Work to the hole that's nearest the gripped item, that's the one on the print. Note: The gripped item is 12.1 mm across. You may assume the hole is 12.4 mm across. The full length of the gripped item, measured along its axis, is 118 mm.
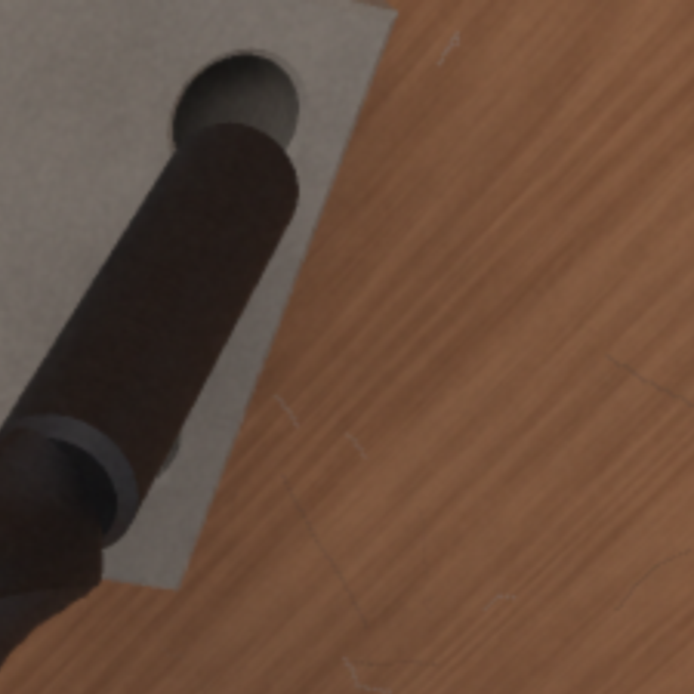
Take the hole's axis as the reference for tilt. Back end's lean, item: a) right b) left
b

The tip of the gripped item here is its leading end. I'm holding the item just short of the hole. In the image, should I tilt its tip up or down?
Down

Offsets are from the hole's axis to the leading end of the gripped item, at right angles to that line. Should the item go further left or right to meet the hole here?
right
